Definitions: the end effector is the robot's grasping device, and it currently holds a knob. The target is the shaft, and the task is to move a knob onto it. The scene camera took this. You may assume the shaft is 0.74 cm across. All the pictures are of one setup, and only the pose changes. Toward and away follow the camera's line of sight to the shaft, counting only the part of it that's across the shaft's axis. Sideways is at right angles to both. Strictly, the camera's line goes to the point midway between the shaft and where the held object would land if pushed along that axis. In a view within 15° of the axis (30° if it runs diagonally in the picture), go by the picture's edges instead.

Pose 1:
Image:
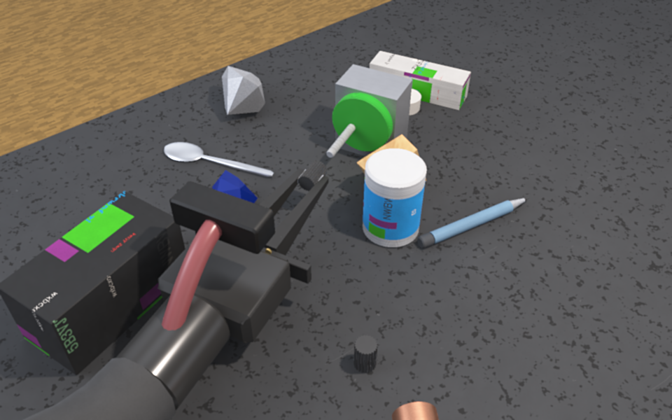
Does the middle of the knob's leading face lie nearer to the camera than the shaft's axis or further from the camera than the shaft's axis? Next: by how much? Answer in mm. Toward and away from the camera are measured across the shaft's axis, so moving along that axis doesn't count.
0.0 mm
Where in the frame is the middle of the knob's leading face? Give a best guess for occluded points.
[319, 167]
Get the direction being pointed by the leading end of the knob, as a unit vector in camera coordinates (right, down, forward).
[0.45, -0.62, 0.65]

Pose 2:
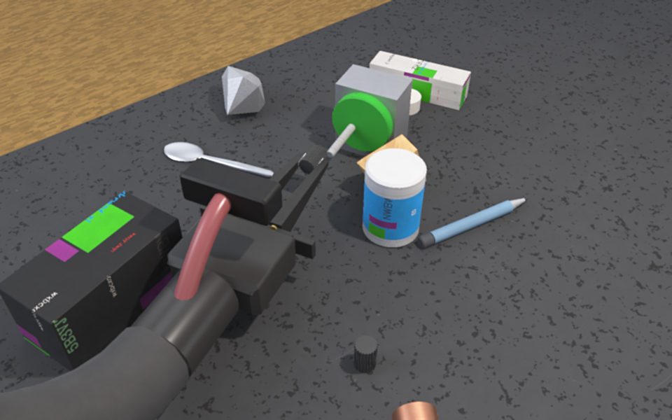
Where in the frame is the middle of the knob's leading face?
[319, 151]
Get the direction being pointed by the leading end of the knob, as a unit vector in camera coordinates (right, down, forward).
[0.48, -0.63, 0.62]

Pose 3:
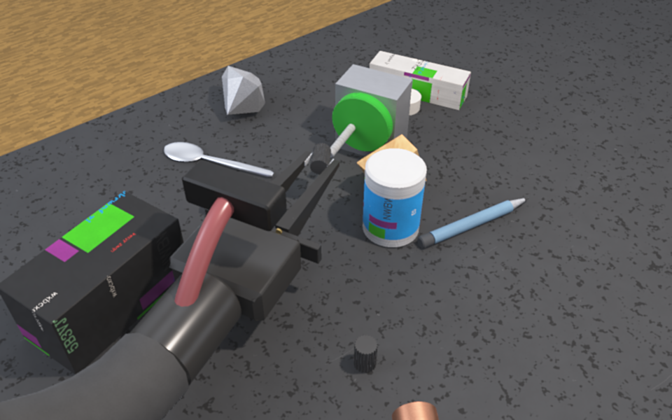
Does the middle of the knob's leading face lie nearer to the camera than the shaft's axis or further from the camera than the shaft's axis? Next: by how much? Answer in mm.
5.5 mm nearer
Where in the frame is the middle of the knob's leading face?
[322, 150]
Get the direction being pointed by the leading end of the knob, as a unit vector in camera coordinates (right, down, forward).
[0.11, -0.70, 0.71]

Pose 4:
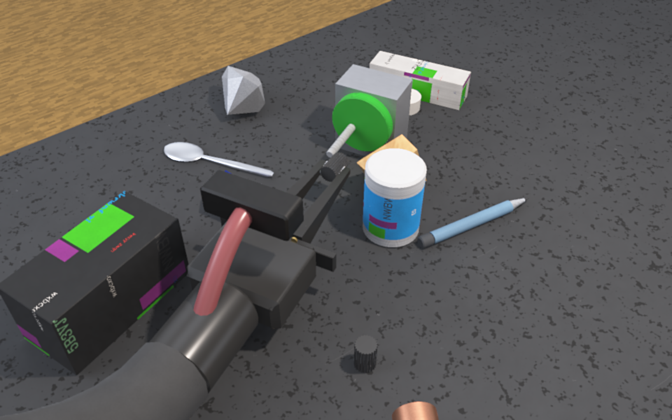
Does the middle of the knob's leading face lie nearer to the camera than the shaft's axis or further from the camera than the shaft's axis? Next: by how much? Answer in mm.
5.9 mm nearer
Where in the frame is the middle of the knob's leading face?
[341, 159]
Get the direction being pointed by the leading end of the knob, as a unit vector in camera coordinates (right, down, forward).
[0.48, -0.59, 0.65]

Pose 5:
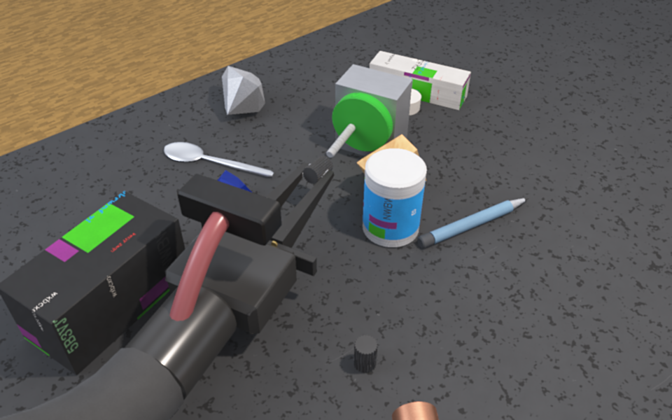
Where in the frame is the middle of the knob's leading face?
[325, 163]
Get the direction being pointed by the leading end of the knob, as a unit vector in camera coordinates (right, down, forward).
[0.54, -0.49, 0.68]

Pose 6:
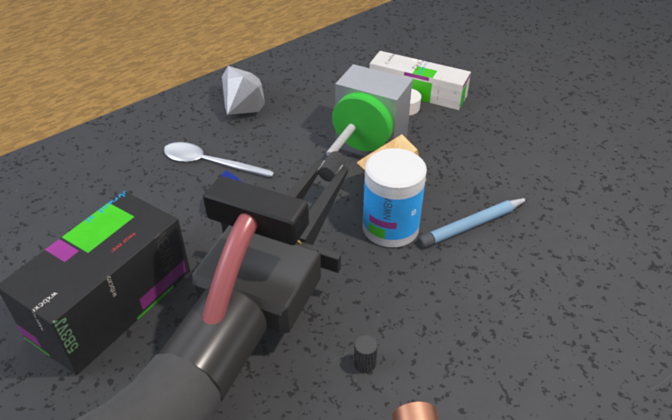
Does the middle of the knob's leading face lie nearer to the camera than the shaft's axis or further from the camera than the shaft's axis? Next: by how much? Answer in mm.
7.4 mm nearer
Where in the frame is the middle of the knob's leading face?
[337, 158]
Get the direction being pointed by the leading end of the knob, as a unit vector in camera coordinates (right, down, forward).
[0.40, -0.64, 0.65]

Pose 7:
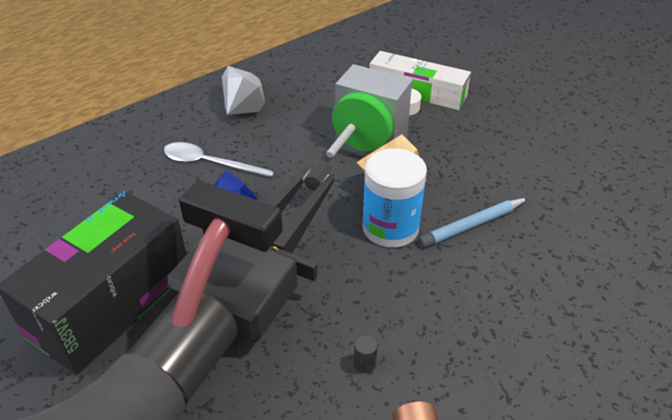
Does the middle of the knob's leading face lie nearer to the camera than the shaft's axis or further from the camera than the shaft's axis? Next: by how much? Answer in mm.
3.8 mm further
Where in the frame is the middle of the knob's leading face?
[322, 166]
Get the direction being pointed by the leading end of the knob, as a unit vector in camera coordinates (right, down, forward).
[0.35, -0.67, 0.66]

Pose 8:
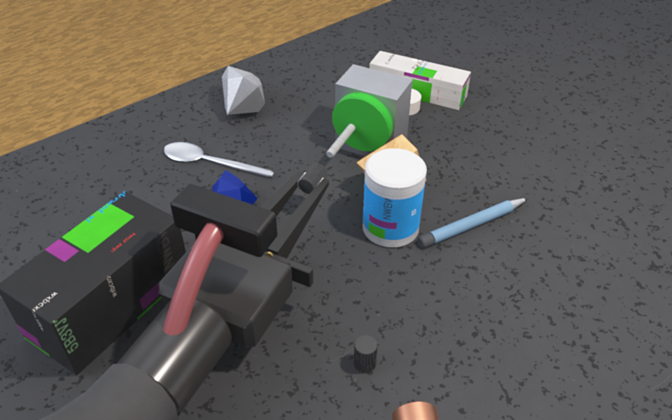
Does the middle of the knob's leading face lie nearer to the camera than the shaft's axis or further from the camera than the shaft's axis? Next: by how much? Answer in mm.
2.5 mm nearer
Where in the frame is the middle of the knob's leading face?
[319, 170]
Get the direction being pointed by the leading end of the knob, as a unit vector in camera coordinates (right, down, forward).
[0.48, -0.63, 0.61]
